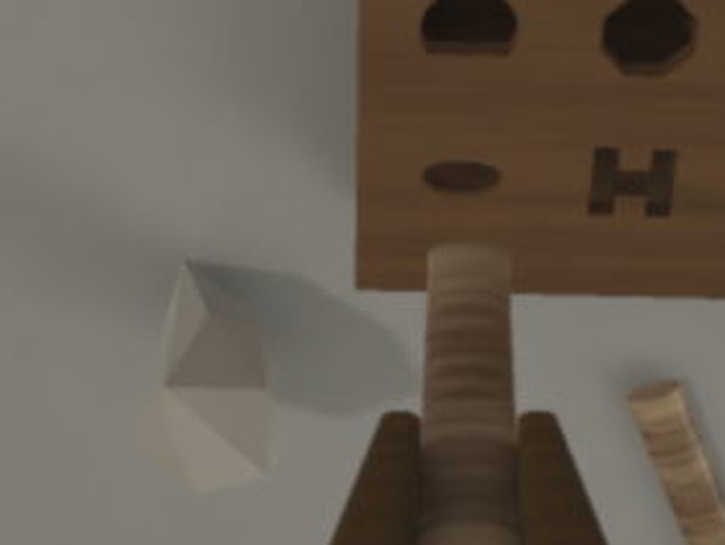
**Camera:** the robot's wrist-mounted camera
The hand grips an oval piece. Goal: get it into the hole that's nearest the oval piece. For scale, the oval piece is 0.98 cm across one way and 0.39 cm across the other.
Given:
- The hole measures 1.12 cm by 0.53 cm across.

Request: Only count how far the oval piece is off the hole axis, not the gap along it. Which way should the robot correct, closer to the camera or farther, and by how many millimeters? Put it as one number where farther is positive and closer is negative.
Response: +8.0 mm
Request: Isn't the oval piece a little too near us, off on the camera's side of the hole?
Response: Yes
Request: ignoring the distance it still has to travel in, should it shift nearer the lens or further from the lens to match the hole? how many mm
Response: further from the lens, 8.0 mm
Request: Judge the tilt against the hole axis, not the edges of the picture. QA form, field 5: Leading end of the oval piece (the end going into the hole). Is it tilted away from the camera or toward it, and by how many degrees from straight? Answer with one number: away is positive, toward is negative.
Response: 8°
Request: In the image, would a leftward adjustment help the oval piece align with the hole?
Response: Yes
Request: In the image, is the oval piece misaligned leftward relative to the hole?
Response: No
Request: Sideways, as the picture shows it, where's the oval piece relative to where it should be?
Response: Too far right
